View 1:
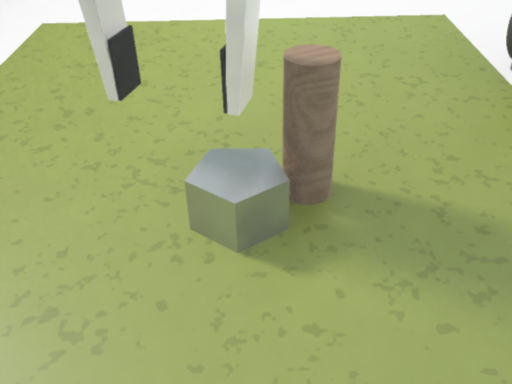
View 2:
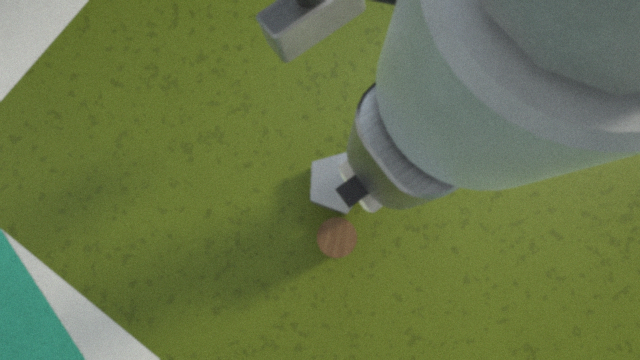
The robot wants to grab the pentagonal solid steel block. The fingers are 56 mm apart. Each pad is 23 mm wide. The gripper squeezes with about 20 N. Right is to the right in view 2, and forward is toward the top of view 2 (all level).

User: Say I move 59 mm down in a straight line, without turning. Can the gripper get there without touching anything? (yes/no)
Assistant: no
